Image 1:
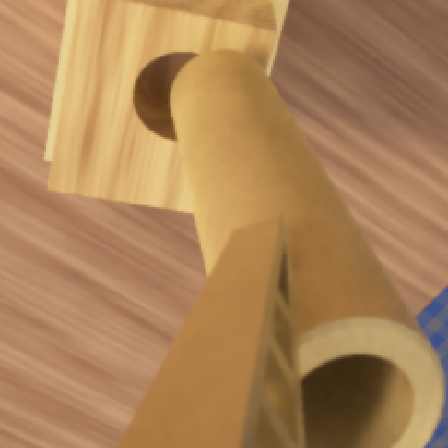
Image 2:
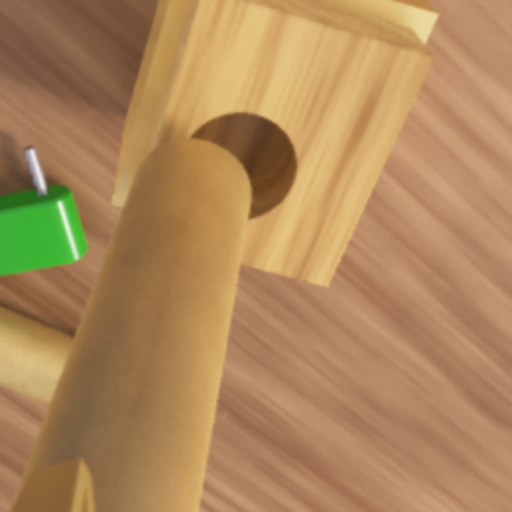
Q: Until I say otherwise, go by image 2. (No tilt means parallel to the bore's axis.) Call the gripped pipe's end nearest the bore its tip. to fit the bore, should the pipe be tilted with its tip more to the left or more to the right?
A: left

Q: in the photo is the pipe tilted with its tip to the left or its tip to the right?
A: right

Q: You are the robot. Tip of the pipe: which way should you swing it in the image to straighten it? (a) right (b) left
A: b

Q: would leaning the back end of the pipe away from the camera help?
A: no

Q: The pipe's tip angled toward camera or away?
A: toward

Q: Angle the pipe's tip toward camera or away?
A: away

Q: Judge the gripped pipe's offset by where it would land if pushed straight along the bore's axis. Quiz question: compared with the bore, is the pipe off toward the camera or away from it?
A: Away from it

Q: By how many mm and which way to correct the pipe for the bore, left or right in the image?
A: 11.4 mm right

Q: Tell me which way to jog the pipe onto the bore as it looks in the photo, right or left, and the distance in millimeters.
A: Right, 11.4 millimeters
